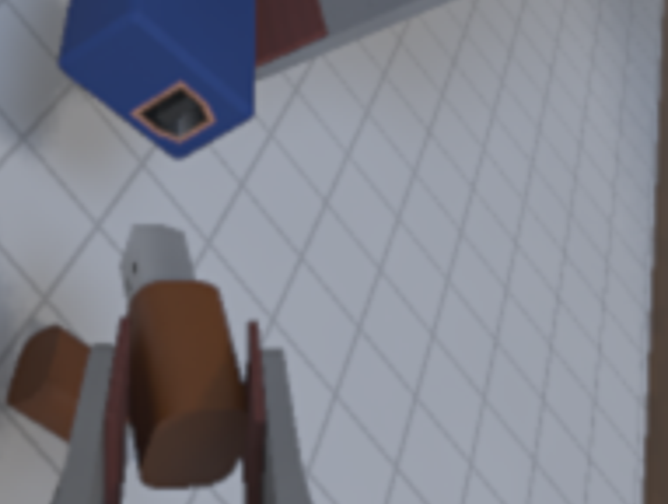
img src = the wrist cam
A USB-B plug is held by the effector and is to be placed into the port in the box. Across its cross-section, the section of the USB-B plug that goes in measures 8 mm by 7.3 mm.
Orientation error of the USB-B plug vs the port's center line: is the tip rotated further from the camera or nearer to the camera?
Further
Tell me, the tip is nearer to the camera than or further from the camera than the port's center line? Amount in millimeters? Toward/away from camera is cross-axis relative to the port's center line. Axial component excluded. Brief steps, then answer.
Tip at (152, 244), port at (176, 114)
Gap along the axis ≈ 25.3 mm
Pushed straight in, it lands at (163, 108)
Its miss has a component of 4.8 px nearer to the camera
Scale that way ≈ 4.82 px/mm
Offset = 4.8 / 4.82 = 1.0 mm
Answer: 1.0 mm nearer
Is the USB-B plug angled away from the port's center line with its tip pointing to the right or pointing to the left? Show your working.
Tip at (152, 244)
30 mm back along its center line: (195, 444)
If it were straight, that would be at (135, 457)
The difference has a component of 58.3 px to the right
At about 8.96 px/mm, that's 58.3 / 8.96 = 6.5 mm
Its rear end leans asin(6.5 / 30) = 13° that way, so its tip points to the left
Answer: Left
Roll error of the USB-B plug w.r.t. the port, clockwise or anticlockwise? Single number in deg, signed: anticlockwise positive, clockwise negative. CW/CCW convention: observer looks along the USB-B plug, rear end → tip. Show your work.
Across its tip, its midline runs from (125, 244) to (179, 245)
Matched to the port, that would run from (133, 233) to (171, 256)
So it's rolled about 34° anticlockwise
Answer: +34
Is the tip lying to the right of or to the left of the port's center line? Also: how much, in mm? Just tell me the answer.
2.1 mm left
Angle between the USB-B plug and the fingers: 27°
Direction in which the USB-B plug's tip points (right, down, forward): [-0.21, -0.60, 0.78]
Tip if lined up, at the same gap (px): (167, 250)
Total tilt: 13°
